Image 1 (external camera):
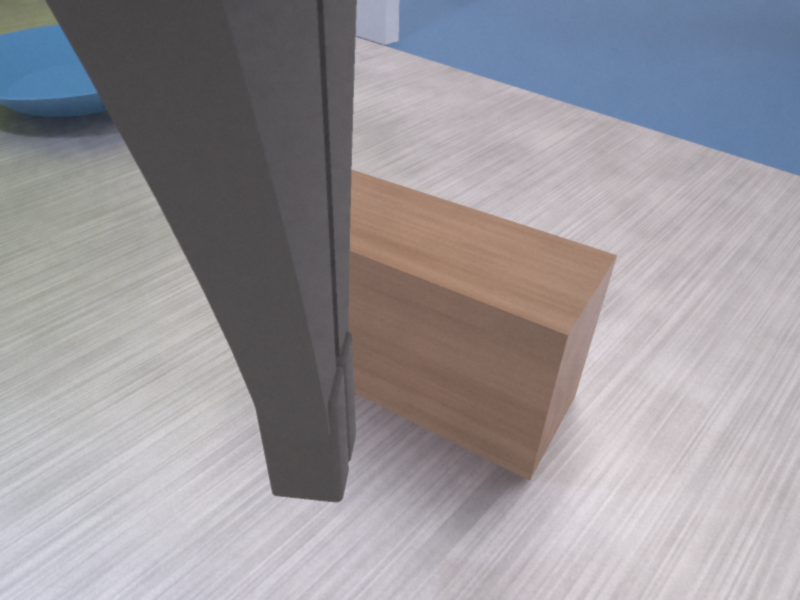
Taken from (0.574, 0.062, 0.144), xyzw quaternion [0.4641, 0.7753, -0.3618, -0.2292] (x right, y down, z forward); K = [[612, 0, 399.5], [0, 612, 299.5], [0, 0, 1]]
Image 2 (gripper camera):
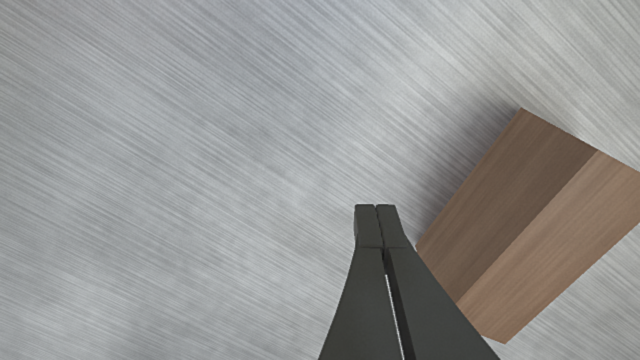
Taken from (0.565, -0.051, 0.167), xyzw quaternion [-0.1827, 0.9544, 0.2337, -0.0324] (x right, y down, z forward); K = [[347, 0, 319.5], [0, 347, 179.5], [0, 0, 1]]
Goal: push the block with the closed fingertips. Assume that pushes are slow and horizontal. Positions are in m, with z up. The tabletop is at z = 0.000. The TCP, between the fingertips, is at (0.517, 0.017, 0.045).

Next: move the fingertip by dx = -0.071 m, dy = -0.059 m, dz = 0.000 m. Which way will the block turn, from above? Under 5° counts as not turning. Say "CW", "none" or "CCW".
CW
